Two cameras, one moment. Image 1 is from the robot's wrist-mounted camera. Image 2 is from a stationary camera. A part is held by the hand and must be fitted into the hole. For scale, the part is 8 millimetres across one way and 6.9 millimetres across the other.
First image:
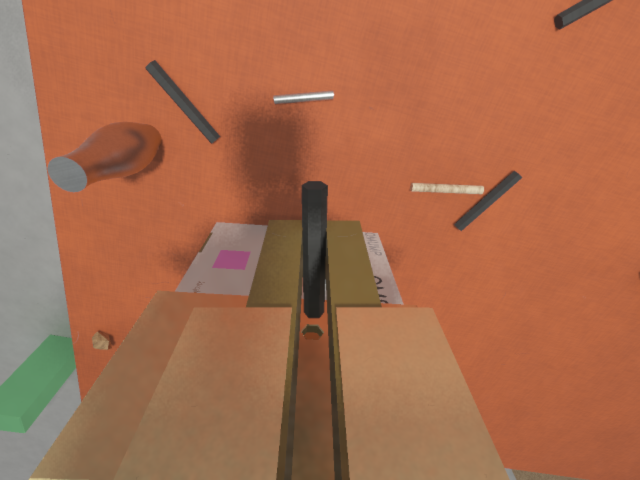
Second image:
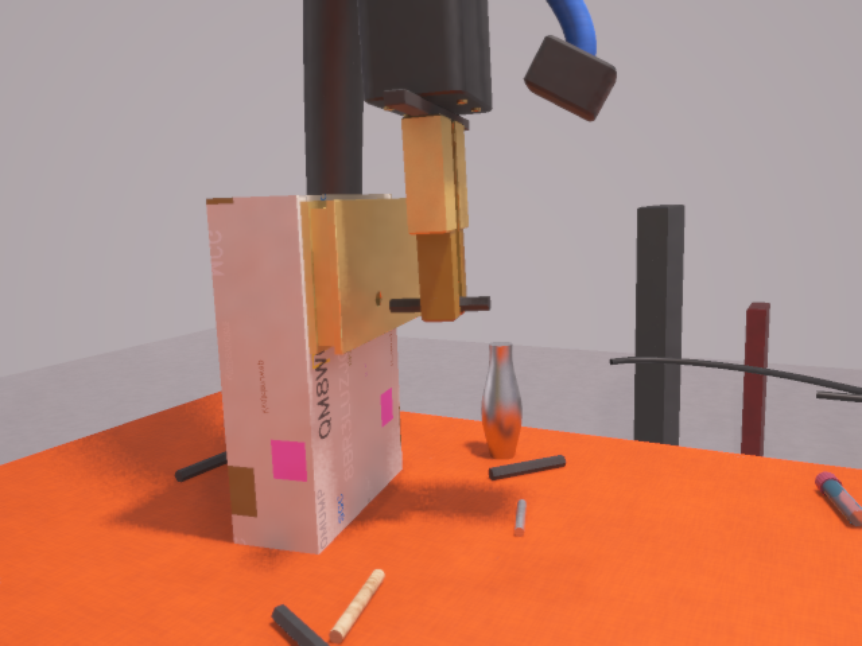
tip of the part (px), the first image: (314, 312)
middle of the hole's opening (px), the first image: (312, 331)
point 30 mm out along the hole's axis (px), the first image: (318, 267)
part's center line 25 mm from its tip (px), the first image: (314, 258)
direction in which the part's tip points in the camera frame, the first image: [-0.01, 0.86, 0.51]
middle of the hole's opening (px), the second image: (378, 299)
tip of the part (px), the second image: (391, 305)
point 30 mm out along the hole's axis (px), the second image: (433, 299)
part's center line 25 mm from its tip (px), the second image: (438, 304)
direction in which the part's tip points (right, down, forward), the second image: [-0.97, 0.02, 0.25]
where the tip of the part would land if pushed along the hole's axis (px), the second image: (378, 305)
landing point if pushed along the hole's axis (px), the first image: (312, 325)

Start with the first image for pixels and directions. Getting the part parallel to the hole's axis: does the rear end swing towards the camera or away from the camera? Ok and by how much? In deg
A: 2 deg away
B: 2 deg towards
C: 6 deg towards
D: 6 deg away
A

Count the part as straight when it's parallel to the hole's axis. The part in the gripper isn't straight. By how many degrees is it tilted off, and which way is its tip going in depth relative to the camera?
2°, tip away from the camera

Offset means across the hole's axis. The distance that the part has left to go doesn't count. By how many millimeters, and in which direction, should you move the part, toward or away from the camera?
3.4 mm toward the camera

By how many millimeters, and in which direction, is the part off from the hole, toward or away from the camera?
3.4 mm away from the camera

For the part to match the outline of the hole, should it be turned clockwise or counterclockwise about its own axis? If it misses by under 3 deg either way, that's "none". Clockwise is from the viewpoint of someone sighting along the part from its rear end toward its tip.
none

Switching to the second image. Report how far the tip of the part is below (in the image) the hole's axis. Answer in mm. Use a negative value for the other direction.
3.4

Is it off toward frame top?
No
